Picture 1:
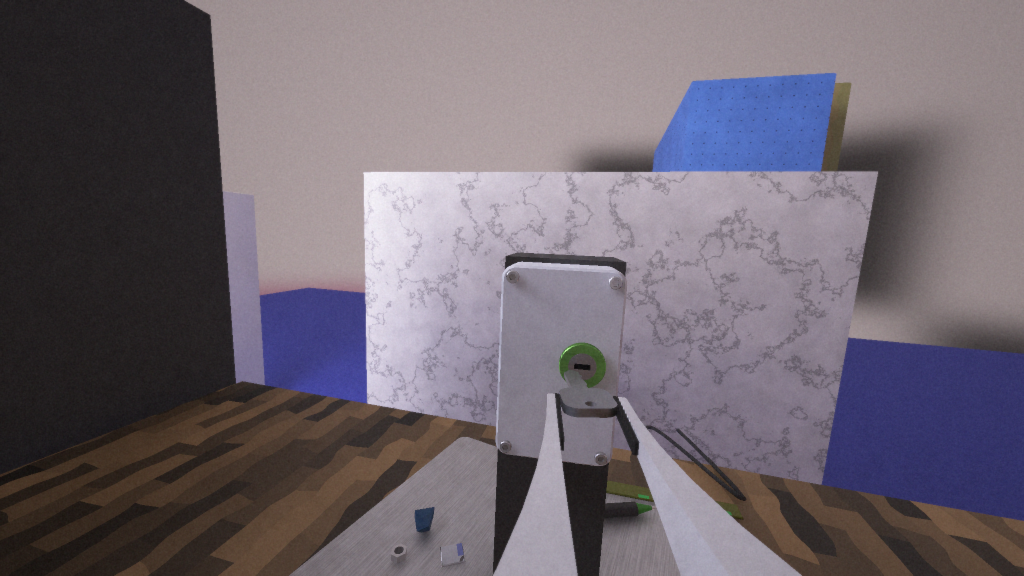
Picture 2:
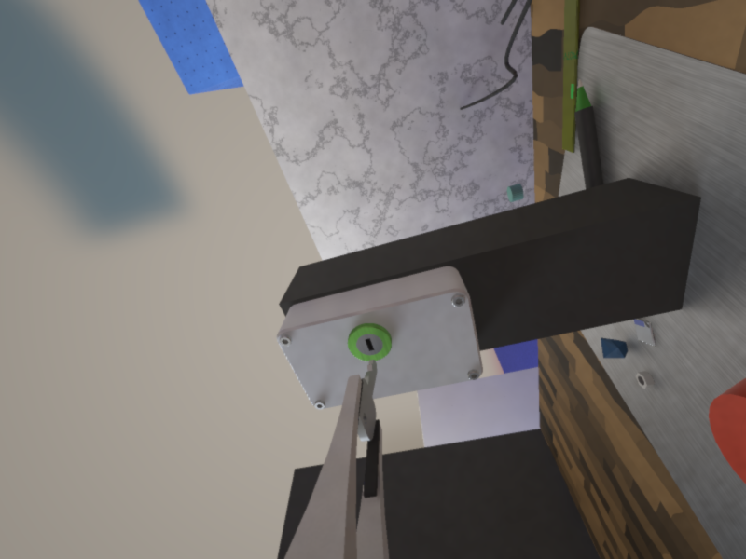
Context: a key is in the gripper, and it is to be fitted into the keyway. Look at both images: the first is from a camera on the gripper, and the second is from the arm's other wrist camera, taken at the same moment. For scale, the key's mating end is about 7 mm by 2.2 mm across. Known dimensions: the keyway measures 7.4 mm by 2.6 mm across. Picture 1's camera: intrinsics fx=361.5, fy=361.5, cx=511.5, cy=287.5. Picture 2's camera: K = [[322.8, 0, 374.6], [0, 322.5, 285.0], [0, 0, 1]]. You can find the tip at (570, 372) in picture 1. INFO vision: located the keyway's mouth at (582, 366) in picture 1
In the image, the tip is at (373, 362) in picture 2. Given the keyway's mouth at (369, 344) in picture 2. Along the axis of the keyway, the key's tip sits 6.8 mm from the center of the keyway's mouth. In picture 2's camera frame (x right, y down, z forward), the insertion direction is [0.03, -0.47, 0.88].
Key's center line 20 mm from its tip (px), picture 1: (580, 389)
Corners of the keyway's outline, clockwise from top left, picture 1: (574, 363), (590, 364), (590, 370), (573, 368)
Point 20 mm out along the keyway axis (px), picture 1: (584, 383)
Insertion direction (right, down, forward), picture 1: [0.15, -0.13, 0.98]
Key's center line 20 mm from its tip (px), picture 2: (367, 389)
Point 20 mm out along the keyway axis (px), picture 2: (367, 374)
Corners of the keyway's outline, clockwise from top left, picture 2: (364, 339), (369, 338), (374, 350), (369, 351)
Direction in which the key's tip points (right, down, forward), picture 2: [0.12, -0.34, 0.93]
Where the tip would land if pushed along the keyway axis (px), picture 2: (374, 352)
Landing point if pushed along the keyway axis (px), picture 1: (570, 367)
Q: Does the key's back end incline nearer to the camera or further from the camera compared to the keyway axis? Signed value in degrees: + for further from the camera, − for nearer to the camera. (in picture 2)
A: -8
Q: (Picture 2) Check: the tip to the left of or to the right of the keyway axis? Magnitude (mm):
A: Right, 2.4 mm
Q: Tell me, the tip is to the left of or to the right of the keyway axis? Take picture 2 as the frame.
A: Right
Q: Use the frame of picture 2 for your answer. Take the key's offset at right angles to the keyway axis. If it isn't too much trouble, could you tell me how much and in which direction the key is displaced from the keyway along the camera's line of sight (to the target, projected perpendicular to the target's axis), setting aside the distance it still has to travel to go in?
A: 4.8 mm away from the camera
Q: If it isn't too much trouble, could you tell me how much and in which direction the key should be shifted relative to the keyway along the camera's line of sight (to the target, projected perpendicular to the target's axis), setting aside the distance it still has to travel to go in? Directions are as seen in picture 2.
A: 4.8 mm toward the camera
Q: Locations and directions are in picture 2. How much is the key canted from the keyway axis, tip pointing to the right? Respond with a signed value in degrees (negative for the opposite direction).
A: 6
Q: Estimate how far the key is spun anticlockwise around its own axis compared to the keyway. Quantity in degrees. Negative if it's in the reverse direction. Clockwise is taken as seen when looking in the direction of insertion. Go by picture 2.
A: 1
